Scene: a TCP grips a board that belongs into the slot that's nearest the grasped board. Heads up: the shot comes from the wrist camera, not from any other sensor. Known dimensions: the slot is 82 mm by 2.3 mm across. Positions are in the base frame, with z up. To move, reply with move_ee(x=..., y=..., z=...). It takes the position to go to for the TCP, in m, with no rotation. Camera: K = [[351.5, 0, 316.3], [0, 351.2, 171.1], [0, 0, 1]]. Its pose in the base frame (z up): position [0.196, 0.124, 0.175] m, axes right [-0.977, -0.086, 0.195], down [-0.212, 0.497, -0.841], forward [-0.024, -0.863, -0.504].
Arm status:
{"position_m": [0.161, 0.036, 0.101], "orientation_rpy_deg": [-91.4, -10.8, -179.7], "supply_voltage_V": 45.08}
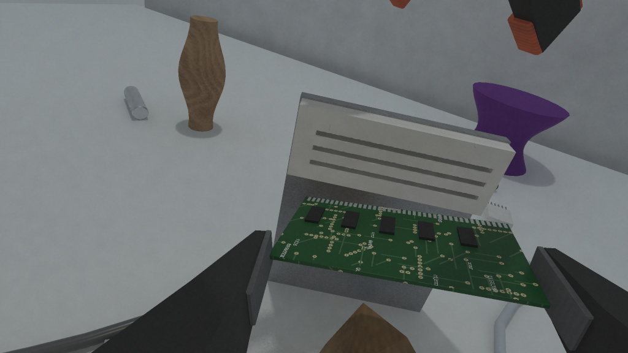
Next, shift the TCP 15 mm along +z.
move_ee(x=0.161, y=0.036, z=0.116)
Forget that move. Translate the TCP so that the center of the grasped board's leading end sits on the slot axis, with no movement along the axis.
move_ee(x=0.161, y=0.036, z=0.101)
